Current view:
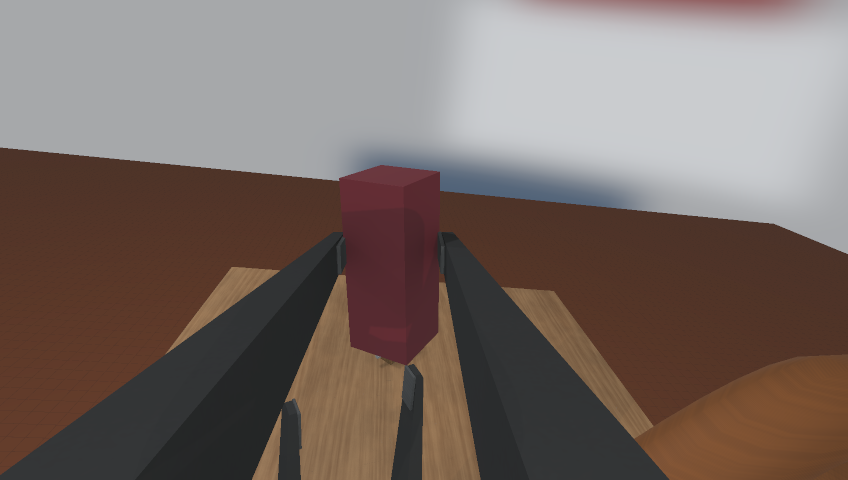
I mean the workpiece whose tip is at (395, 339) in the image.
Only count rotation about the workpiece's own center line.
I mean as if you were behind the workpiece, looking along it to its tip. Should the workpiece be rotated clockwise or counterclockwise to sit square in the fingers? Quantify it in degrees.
Counterclockwise, 30°
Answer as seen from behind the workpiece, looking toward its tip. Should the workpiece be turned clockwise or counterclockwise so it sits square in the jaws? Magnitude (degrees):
Counterclockwise, 30°
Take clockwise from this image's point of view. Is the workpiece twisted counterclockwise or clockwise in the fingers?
Clockwise
